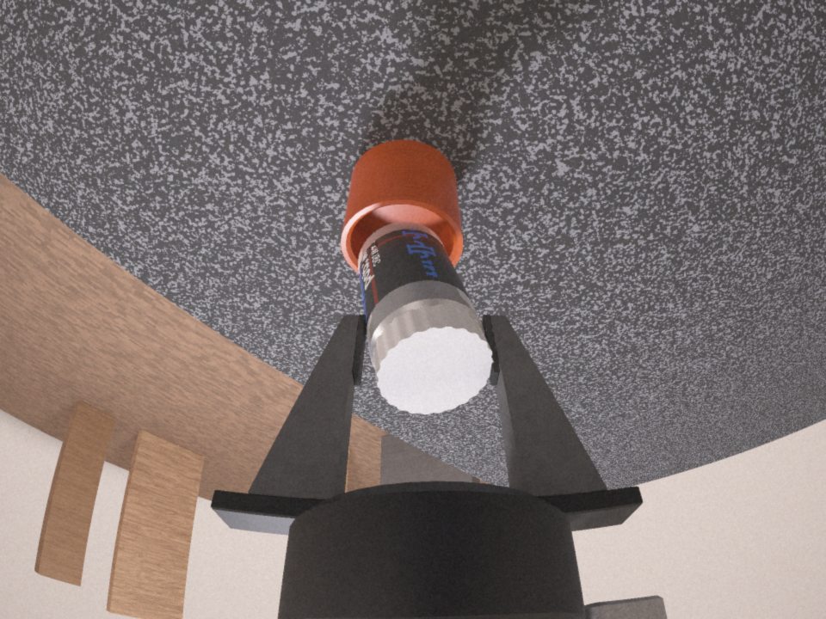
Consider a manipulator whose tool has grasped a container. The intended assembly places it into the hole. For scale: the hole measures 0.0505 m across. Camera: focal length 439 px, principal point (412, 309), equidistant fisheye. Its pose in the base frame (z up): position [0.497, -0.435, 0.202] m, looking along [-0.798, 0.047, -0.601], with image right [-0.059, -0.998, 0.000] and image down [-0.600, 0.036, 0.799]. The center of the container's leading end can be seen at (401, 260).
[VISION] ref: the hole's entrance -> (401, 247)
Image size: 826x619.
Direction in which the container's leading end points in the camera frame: [-0.17, -0.57, 0.81]
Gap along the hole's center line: 7.6 mm
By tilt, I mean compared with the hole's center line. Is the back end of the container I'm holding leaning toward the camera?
Yes.
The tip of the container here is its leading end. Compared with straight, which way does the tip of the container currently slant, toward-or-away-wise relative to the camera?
Away from the camera
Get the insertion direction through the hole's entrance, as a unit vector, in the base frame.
[0.00, 0.00, -1.00]
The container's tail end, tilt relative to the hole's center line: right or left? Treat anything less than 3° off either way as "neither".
Right
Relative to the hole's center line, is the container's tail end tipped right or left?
Right
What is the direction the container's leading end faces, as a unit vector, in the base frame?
[-0.29, 0.18, -0.94]
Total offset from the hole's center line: 1.1 mm
